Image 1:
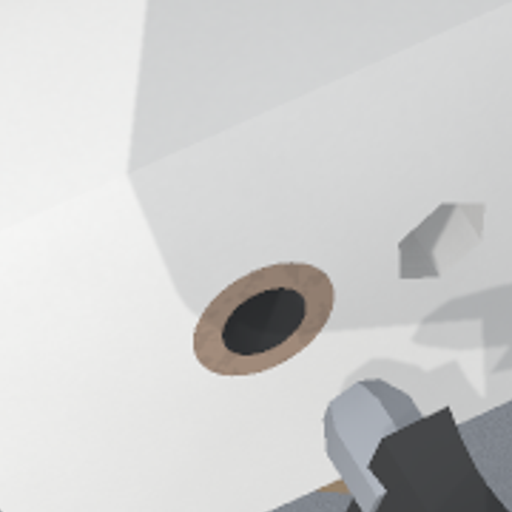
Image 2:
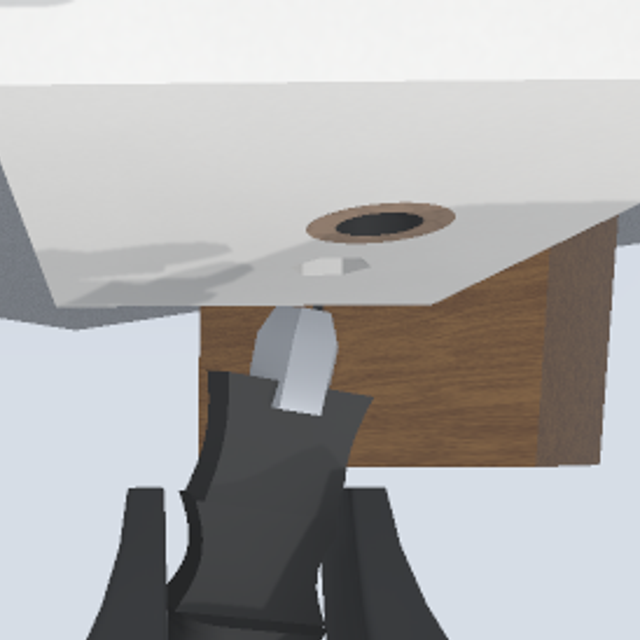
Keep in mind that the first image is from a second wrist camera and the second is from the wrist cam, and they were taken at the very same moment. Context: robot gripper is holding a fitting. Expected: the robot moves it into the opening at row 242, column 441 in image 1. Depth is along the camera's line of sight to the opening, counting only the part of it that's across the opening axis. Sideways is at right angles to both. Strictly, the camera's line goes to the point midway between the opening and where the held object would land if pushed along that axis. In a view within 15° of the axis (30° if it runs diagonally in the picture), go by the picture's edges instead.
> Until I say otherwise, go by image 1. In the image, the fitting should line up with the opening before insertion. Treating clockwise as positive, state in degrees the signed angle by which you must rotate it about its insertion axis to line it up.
-13°
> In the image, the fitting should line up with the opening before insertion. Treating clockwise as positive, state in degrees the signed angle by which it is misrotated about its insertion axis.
+13°
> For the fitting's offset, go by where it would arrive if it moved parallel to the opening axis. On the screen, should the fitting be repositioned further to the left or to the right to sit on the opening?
It should be repositioned further to the right.
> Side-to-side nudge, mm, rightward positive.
15 mm
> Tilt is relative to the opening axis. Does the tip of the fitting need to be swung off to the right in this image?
Yes.
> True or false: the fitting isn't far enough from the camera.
False
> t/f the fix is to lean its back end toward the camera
true
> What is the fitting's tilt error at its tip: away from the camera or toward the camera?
The tip is off by 11° toward the camera.
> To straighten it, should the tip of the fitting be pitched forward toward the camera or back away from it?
The tip should be pitched back away from the camera.
